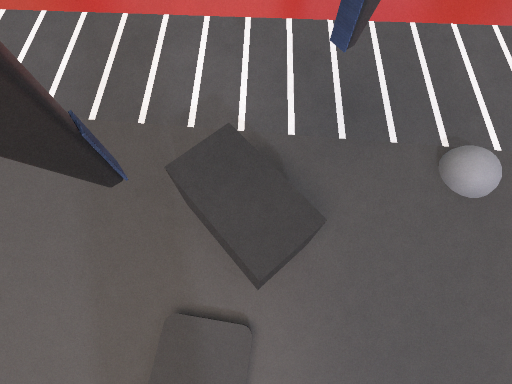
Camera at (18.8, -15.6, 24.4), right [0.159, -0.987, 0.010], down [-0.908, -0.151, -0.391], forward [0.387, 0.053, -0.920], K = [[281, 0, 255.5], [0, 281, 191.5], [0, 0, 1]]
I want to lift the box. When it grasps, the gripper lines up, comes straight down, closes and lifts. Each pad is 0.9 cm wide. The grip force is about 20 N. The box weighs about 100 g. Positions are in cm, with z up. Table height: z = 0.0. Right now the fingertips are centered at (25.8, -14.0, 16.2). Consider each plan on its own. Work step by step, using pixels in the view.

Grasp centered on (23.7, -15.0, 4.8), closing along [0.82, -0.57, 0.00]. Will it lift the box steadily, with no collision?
Open fingertips: (204, 286) and (299, 191)
Their height above the table: 4.8 cm
Way in: clear.
The fingers overlap it by 2.5 cm from their tips.
Width at the pads: 5.8 cm
Once gripped, the pads press on it about 5° from head-on.
Weight: about 100 g
Center of mass: (244, 210), 2.2 cm horizontally from the middle of where it's gripped
The pads can hold that.
Answer: Yes

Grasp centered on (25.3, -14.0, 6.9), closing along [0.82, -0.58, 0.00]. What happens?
Open fingertips: (189, 253) and (292, 157)
Their height above the table: 6.9 cm
Way in: clear.
The fingers overlap it by 0.5 cm from their tips.
Width at the pads: 5.7 cm
Once gripped, the pads press on it about 5° from head-on.
Weight: about 100 g
Center of mass: (244, 210), 0.4 cm horizontally from the middle of where it's gripped
The pads can hold that.
Answer: It's held firmly, and lifts cleanly.
